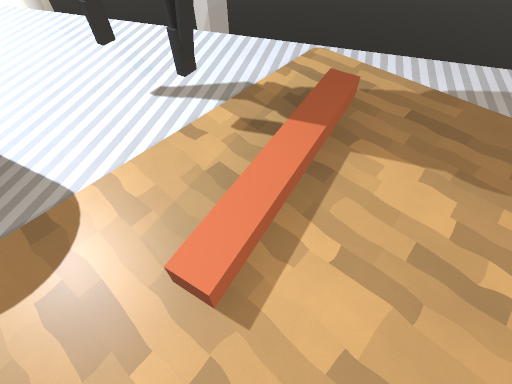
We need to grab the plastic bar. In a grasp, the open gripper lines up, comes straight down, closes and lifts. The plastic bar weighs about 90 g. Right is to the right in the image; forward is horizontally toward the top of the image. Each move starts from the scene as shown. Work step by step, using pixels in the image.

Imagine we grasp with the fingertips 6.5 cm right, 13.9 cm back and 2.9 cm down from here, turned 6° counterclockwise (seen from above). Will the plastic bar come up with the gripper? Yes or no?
Open fingertips: (161, 213) and (289, 272)
Their height above the table: 1.0 cm
Way in: clear.
The fingers overlap it by 0.9 cm from their tips.
Width at the pads: 2.6 cm
Once gripped, the pads press on it about 5° from head-on.
Weight: about 90 g
Center of mass: (288, 156), 7.4 cm horizontally from the middle of where it's gripped
The pads can hold that.
Answer: Yes

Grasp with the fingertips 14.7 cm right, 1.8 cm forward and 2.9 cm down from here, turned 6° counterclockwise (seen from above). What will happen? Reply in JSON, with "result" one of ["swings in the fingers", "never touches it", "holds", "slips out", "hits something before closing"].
Open fingertips: (289, 68) and (375, 89)
Their height above the table: 1.0 cm
Way in: clear.
The fingers overlap it by 0.9 cm from their tips.
Width at the pads: 2.5 cm
Once gripped, the pads press on it head-on.
Weight: about 90 g
Center of mass: (288, 156), 10.1 cm horizontally from the middle of where it's gripped
The pads can hold that.
Answer: {"result": "holds"}

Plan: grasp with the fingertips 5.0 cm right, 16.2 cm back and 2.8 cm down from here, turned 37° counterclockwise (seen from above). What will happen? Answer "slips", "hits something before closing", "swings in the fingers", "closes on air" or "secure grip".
Open fingertips: (102, 289) and (267, 277)
Their height above the table: 1.1 cm
Way in: clear.
The fingers overlap it by 0.8 cm from their tips.
They meet a corner or a slope.
That's too steep for friction to hold.
Answer: slips

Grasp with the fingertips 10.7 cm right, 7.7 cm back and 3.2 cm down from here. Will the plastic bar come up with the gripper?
Open fingertips: (244, 138) and (347, 184)
Their height above the table: 0.7 cm
Way in: clear.
The fingers overlap it by 1.2 cm from their tips.
Width at the pads: 2.5 cm
Once gripped, the pads press on it head-on.
Weight: about 90 g
Center of mass: (288, 156), 0.1 cm horizontally from the middle of where it's gripped
The pads can hold that.
Answer: Yes.

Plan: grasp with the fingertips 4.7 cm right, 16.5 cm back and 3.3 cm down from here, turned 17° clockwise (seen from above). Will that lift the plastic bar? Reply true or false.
Open fingertips: (144, 237) and (228, 364)
Their height above the table: 0.6 cm
Way in: clear.
The fingers overlap it by 1.3 cm from their tips.
They only catch its edge, so the first finger pushes it aside.
Answer: false

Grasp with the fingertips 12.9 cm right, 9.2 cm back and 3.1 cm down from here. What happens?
Open fingertips: (276, 151) and (390, 201)
Their height above the table: 0.8 cm
Way in: a finger hits the plastic bar at (267, 142).
Answer: A finger hits the plastic bar on the way in.
